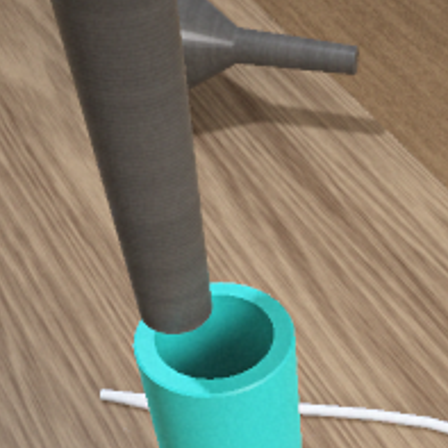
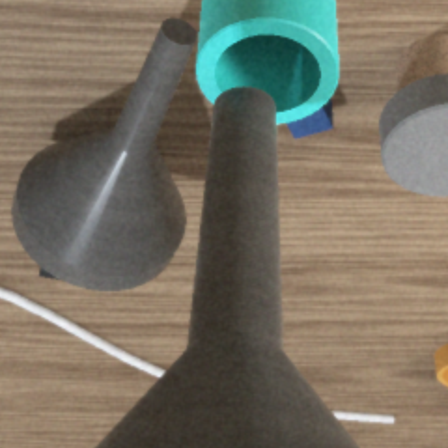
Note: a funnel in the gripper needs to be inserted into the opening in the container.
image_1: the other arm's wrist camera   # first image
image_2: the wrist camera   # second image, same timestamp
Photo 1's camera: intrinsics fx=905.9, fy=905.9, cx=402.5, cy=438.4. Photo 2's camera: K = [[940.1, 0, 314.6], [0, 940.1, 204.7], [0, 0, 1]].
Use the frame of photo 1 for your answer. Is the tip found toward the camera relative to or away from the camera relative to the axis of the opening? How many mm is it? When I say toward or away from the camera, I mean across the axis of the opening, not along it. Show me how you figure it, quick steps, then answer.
Photo 1: tip at [176, 308], opening at [214, 335]
Photo 2: tip at [244, 109], opening at [267, 75]
Let g be the gap along the axis, d the offset away from photo 1's camera, and s the offset to the right in photo 1
s ≈ -5.1 mm
In photo 1 it looks 4.8 mm out along the axis: 0.71 g + 0.71 d + 0.02 s = 4.8
In photo 2 it looks -4.0 mm across the axis (right is positive): -0.95 d + 0.31 s = -4.0
Solving: g = 4.4 mm, d = 2.5 mm
Answer: Away, 2.5 mm
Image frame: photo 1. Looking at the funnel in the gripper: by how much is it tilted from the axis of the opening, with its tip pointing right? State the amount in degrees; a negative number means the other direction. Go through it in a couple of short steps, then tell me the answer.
Tip at [176, 308]
30 mm back along its center line: [142, 138]
If it were straight, that would be at [142, 138]
The difference has a component of 0.0 px right
At about 7.98 px/mm, that's 0.0 / 7.98 = 0.0 mm
Its back end leans asin(0.0 / 30) = 0° that way
Answer: 0
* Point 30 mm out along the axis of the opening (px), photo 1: [189, 175]
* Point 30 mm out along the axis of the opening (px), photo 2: [265, 207]
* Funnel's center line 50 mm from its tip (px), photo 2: [235, 357]
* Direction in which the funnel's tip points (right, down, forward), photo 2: [-0.02, -0.77, 0.64]
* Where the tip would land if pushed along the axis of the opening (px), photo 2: [245, 91]
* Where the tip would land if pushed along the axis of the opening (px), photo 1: [180, 328]
